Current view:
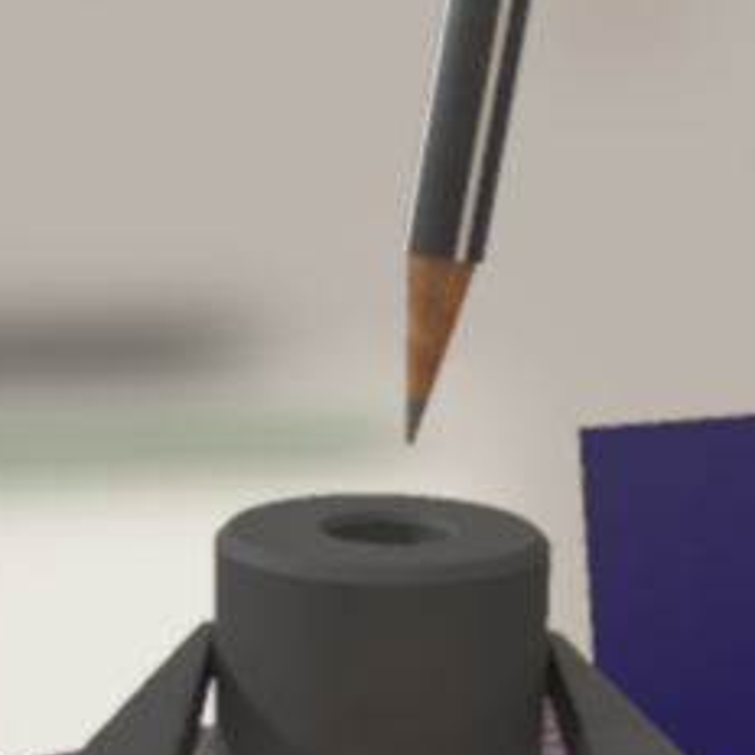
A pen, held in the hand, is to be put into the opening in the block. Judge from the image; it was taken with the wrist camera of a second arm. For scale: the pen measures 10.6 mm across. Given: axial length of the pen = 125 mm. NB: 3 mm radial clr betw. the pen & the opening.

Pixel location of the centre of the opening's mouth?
(388, 527)

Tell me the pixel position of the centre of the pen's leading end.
(409, 443)

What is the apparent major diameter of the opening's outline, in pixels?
126

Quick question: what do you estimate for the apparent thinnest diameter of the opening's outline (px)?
29

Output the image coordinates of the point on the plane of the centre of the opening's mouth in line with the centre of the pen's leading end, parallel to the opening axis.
(407, 530)

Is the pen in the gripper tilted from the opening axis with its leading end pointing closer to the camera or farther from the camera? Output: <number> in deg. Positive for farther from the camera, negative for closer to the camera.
3

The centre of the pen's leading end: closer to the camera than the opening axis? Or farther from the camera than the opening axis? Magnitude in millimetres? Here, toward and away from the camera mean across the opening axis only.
1.3 mm closer

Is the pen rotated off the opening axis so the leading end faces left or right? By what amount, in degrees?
8° left
